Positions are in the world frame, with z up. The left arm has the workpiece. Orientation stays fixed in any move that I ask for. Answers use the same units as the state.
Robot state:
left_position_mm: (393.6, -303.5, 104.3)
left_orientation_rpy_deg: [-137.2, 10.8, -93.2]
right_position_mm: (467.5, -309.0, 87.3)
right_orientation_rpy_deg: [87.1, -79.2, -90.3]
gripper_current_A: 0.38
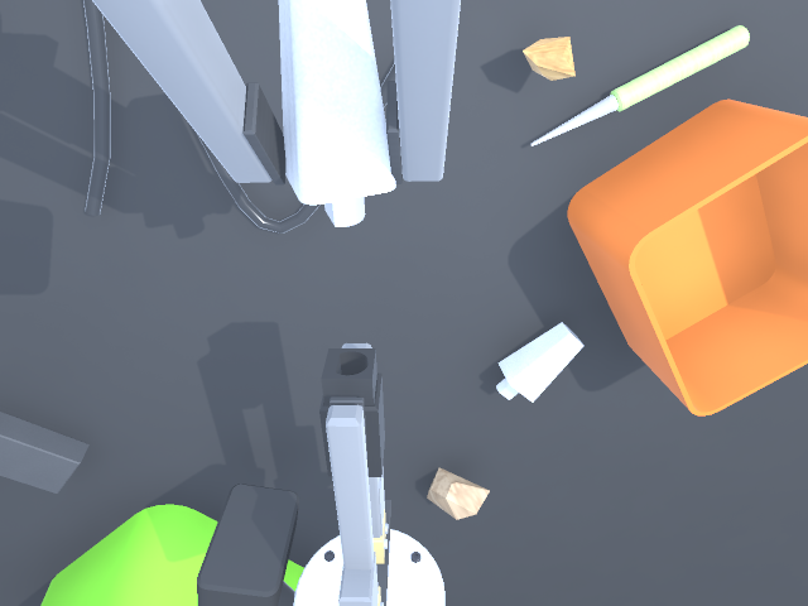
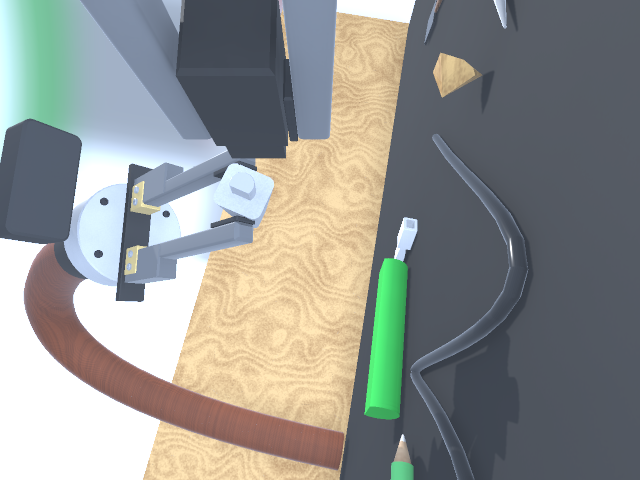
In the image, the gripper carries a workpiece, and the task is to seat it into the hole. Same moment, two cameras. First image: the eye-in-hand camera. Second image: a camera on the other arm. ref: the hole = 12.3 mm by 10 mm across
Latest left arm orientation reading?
[-137.2, 10.8, -93.2]
